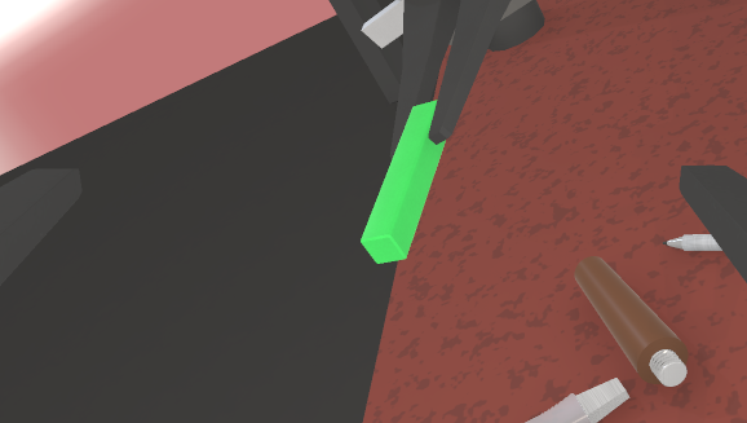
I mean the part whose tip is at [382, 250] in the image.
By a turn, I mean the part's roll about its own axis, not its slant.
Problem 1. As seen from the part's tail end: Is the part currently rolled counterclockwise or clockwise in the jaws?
Counterclockwise

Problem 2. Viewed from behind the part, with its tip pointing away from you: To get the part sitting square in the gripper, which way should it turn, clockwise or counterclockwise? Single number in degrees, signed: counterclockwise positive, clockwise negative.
-16

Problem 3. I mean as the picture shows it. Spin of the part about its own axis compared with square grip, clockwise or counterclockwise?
Clockwise
